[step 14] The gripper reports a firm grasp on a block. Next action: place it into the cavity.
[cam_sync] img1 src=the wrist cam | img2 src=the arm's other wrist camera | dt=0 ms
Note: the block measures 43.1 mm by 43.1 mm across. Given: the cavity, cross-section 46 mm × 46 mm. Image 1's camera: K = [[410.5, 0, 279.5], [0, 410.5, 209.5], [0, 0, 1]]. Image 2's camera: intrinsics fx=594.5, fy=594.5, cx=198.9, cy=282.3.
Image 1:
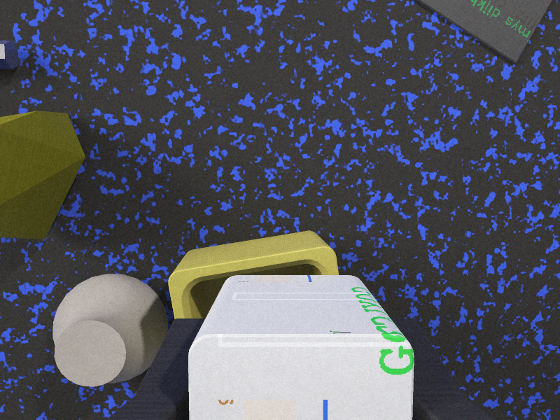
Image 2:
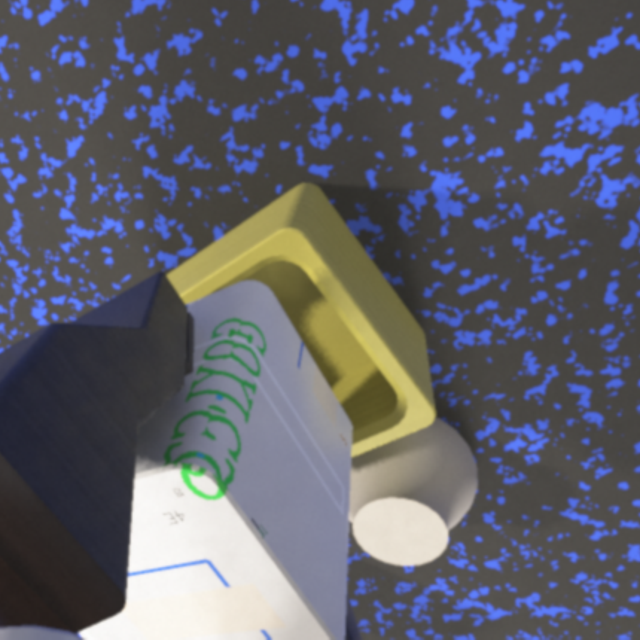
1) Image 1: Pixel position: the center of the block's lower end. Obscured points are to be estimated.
(293, 343)

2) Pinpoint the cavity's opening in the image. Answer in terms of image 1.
(264, 339)

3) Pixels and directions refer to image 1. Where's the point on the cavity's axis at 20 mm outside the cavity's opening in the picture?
(267, 367)

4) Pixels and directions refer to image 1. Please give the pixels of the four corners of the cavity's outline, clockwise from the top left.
(184, 285), (321, 262), (339, 390), (208, 414)

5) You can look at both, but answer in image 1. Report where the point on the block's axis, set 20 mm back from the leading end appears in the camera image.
(295, 374)

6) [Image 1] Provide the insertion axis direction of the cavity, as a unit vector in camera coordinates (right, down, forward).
[-0.08, -0.10, 0.99]

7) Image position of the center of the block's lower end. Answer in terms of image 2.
(222, 388)

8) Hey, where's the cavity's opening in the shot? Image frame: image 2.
(266, 379)

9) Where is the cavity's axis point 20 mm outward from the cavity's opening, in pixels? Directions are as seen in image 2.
(250, 434)

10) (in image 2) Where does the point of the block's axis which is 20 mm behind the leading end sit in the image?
(200, 456)

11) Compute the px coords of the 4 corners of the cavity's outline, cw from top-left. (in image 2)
(136, 349), (288, 254), (408, 412), (248, 481)

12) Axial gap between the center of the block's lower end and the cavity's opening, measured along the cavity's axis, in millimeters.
13 mm

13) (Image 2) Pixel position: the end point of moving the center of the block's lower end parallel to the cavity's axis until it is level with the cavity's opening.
(235, 356)

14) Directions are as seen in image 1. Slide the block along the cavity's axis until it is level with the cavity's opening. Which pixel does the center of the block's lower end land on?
(288, 327)

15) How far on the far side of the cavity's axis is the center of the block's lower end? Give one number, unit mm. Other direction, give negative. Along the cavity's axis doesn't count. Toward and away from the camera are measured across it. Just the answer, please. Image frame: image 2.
-3

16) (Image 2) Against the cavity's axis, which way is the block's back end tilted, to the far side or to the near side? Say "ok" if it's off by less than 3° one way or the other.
far side

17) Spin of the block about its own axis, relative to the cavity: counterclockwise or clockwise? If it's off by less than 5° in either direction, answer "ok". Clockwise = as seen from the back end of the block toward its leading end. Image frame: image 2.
clockwise

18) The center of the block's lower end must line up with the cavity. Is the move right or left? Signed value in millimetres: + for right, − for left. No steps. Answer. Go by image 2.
9

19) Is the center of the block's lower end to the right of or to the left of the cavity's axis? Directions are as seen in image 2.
left

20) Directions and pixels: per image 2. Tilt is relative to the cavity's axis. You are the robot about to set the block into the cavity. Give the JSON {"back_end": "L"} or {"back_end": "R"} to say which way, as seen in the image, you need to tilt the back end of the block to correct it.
{"back_end": "L"}

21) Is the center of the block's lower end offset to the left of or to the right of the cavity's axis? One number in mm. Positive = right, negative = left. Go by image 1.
9

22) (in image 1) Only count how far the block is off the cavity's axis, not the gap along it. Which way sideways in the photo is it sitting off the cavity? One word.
right
